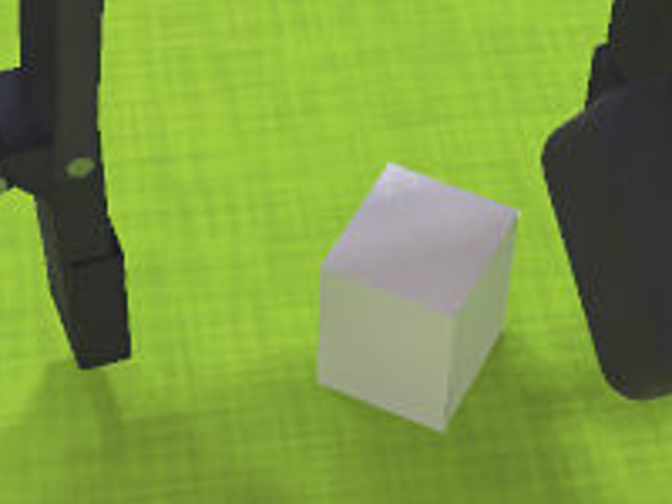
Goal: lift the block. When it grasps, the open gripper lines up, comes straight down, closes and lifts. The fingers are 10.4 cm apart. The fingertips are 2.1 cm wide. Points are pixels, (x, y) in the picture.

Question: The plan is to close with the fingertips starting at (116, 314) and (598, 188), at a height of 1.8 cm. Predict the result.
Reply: It slips out as the fingers close.
